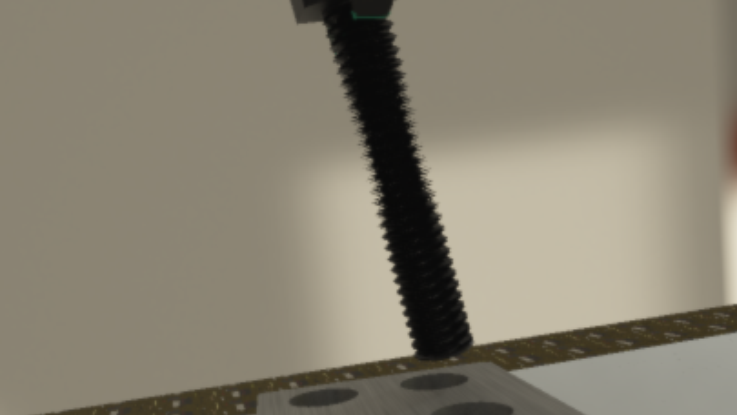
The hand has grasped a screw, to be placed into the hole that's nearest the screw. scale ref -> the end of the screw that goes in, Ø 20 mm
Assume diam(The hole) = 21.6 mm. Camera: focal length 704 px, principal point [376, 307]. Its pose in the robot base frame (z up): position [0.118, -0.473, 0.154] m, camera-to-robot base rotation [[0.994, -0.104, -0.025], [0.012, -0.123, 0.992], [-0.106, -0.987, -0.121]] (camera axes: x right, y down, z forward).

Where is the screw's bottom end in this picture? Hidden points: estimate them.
[444, 350]

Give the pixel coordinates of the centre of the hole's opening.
[433, 381]

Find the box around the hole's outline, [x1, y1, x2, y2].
[400, 373, 468, 390]

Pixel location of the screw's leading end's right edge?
[472, 343]

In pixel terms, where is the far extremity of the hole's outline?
[433, 373]

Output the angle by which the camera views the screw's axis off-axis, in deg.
73.4°

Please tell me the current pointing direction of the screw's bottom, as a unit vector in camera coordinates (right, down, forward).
[0.27, 0.94, 0.20]

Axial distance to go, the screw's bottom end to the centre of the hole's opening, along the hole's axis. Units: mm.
9.2 mm

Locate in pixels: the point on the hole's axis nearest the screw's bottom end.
[431, 352]

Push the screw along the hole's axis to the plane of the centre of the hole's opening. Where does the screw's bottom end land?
[447, 379]

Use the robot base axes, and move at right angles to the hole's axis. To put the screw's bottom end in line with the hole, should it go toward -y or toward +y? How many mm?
Unclear from this view: somewhere between 8.0 mm -y and 3.0 mm +y. I'd look again from closer, or from another side.

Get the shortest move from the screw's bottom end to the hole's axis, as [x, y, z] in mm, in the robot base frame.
[-4.3, -1.0, 0.0]

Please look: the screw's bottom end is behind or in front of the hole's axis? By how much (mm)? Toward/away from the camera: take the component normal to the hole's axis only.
Hard to tell from this view: probably between 2.0 mm in front and 8.0 mm behind. A closer look or another angle would help.

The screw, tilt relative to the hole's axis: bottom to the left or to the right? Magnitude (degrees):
Right, 9.0°

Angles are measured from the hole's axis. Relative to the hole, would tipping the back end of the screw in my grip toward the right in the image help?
Yes

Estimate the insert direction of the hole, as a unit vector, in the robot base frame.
[0.00, 0.00, -1.00]

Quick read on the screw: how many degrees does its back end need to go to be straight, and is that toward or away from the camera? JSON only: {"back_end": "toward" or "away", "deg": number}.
{"back_end": "away", "deg": 5.7}
